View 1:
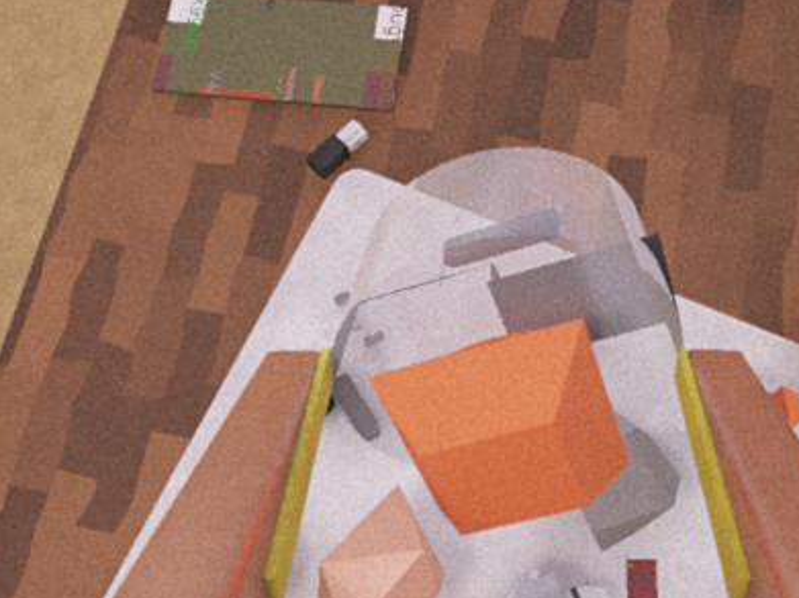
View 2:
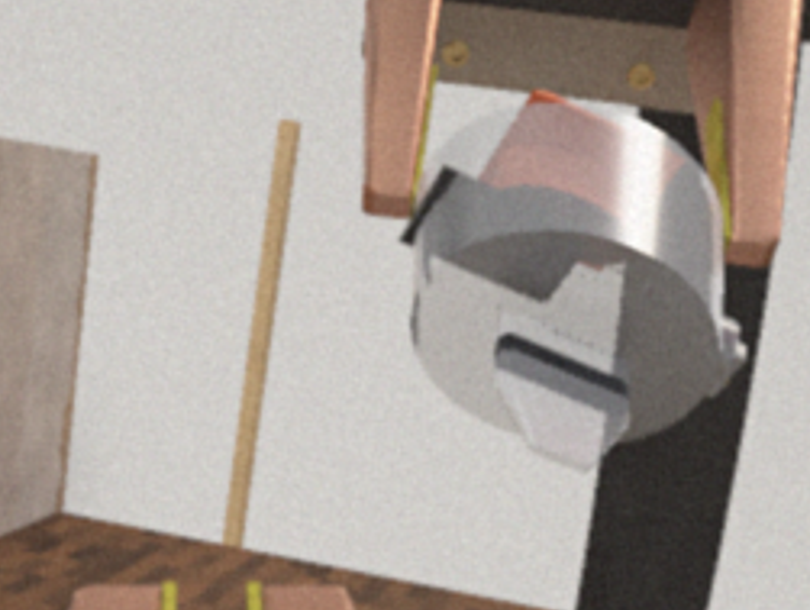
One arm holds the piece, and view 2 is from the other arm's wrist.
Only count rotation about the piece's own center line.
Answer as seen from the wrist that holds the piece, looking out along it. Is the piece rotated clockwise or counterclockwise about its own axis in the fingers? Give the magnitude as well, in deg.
Counterclockwise, 19 degrees
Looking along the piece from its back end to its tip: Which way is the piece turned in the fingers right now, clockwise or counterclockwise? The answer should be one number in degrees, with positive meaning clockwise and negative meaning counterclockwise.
-19
